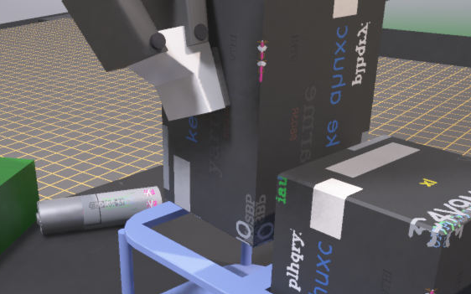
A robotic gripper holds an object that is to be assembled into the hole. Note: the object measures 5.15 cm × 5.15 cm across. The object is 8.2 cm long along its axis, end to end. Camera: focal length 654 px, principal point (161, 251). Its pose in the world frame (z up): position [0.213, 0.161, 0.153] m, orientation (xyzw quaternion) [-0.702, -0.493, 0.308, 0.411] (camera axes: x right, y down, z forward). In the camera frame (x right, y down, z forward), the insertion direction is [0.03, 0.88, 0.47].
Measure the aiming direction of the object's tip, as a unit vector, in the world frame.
[0.00, 0.00, -1.00]
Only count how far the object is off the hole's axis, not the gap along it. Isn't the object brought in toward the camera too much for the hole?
No
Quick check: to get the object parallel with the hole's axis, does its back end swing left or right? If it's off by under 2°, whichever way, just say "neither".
neither
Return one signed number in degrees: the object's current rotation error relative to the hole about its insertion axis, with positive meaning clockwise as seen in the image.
4.6
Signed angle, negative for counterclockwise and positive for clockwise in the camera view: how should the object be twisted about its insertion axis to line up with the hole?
-4.6°
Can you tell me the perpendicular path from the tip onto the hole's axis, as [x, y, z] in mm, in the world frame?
[1.6, -7.6, 0.0]
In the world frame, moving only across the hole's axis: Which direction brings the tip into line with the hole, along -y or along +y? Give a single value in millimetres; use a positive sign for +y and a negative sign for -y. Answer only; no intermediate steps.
-7.6
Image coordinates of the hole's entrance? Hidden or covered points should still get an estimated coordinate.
(242, 226)
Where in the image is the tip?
(259, 204)
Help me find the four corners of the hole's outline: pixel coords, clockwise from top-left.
(141, 223), (241, 186), (345, 228), (242, 277)
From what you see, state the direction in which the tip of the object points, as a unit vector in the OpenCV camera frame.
[0.03, 0.88, 0.47]
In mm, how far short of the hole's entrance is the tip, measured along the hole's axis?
7.0 mm
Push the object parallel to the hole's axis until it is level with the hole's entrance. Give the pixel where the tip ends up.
(258, 221)
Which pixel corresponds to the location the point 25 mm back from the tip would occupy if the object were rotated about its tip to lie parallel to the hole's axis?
(262, 140)
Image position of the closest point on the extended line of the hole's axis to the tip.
(242, 209)
